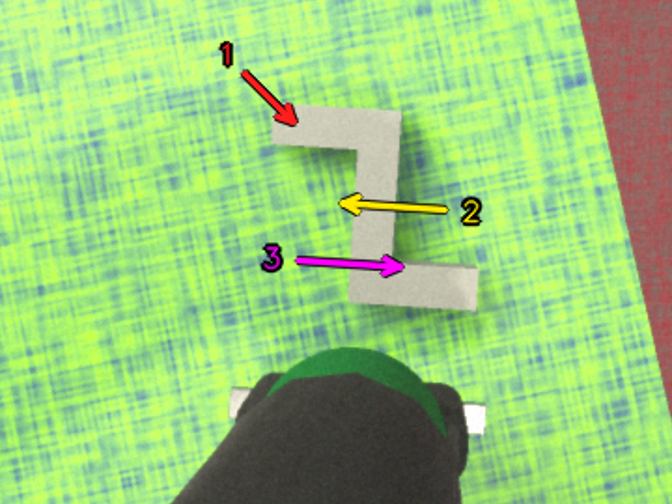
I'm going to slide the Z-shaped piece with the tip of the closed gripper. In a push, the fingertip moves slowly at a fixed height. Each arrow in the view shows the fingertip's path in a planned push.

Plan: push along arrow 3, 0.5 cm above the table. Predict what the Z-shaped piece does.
It slides, and turns counterclockwise by about 30° (seen from above).

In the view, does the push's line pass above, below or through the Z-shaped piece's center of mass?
Below it

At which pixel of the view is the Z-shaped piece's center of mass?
(375, 205)

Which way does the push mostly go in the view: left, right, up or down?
right

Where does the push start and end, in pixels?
From (298, 260) to (399, 267)
